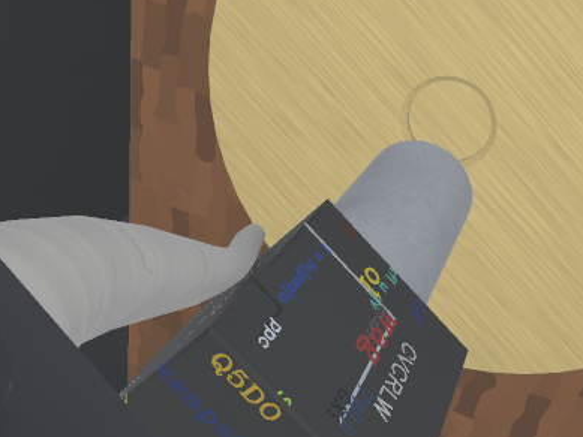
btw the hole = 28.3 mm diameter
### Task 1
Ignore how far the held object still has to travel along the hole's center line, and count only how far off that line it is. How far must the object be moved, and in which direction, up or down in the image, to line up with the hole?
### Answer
1 mm down
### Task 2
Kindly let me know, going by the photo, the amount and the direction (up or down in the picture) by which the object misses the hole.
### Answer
Up, 1 mm
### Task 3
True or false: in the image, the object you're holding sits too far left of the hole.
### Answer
False
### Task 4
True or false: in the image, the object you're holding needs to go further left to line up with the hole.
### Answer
True
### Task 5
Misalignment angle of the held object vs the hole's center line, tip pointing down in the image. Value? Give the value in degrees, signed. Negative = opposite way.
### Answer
0
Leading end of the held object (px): (418, 192)
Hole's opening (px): (447, 124)
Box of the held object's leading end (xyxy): [366, 140, 472, 240]
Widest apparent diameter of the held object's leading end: 109 px
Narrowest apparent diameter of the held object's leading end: 96 px
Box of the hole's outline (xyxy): [406, 82, 490, 164]
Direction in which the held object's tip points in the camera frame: [0.34, -0.44, 0.83]
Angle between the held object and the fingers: 28 degrees
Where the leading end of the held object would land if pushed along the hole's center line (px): (463, 122)
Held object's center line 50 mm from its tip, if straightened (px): (348, 297)
